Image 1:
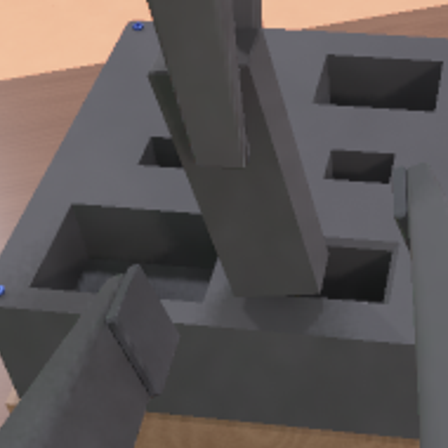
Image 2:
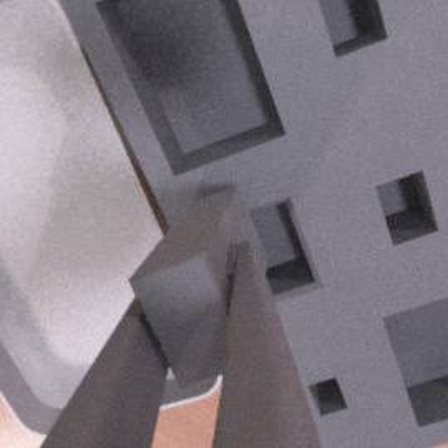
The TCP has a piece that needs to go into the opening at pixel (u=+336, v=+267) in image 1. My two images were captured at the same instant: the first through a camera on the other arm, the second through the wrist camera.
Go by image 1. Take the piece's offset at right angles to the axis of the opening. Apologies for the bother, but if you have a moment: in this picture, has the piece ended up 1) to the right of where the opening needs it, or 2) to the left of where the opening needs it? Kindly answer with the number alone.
2

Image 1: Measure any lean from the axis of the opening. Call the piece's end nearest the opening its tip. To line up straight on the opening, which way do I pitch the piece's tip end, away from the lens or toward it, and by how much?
Away from the lens, 3.1°

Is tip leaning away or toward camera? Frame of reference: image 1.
toward

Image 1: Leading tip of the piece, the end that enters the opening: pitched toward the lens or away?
Toward the lens

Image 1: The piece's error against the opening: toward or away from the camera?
Toward

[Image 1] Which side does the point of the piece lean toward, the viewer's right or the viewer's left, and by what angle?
The viewer's right, 8.8°
